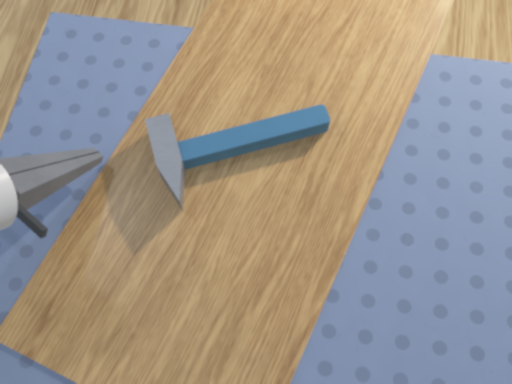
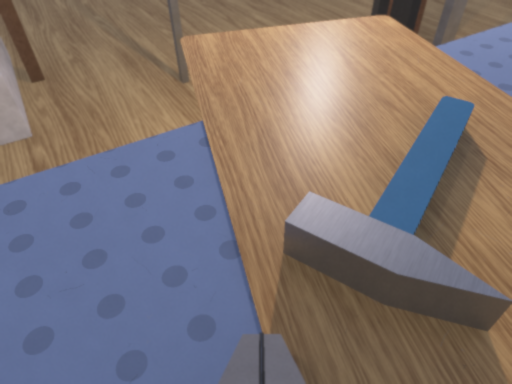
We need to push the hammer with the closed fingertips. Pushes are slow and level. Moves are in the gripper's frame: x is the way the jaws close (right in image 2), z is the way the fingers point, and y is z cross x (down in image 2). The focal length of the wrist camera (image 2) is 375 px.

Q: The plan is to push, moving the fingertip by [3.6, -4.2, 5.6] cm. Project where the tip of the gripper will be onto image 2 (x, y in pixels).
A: [329, 213]

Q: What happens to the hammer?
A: It slides, and turns clockwise by about 30° (seen from above).
